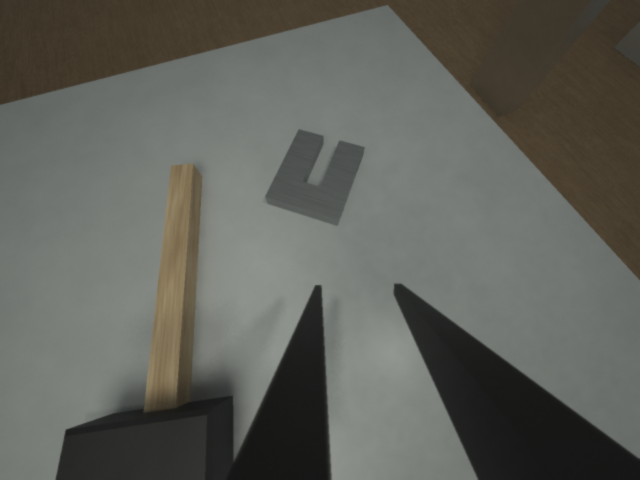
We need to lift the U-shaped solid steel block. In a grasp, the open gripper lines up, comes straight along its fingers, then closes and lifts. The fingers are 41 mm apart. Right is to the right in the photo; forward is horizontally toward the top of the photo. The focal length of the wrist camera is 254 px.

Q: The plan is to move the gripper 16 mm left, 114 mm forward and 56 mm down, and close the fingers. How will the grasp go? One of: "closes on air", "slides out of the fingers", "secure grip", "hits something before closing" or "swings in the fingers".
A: closes on air

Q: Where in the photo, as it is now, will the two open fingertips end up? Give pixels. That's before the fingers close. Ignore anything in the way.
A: (303, 179) and (346, 179)

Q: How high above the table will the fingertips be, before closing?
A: 33 mm

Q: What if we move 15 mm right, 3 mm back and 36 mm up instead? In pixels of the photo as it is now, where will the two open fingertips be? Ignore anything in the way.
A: (358, 279) and (452, 278)

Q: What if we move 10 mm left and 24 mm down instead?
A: (305, 296) and (368, 295)

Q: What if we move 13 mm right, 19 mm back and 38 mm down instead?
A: (340, 329) and (401, 327)

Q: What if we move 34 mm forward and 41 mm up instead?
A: (322, 199) and (409, 198)

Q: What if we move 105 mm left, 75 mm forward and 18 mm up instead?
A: (149, 160) and (216, 160)

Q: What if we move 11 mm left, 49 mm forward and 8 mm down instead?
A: (305, 219) and (366, 218)

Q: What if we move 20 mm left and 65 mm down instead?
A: (295, 305) and (346, 304)

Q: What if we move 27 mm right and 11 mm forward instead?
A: (368, 270) and (438, 269)
